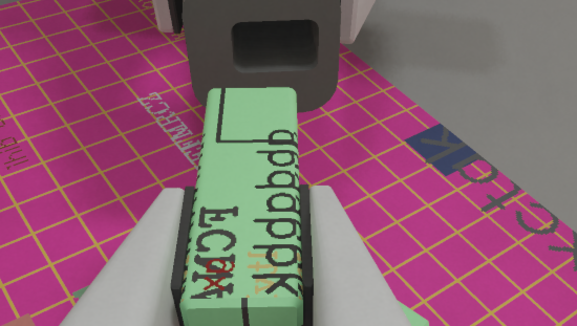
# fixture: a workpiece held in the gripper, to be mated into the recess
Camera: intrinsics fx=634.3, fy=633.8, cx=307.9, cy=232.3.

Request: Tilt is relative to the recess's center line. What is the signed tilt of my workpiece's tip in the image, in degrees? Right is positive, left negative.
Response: 3°
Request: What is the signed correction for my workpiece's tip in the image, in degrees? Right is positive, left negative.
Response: -3°
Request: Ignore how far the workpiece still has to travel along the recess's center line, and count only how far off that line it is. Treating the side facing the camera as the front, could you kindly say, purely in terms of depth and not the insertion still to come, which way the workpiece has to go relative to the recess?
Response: Toward the front
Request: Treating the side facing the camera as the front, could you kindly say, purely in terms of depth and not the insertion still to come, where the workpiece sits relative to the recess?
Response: Behind it
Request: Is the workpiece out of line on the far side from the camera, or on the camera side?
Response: On the far side from the camera, 3.4 mm.
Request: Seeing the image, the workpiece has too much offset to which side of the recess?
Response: The left
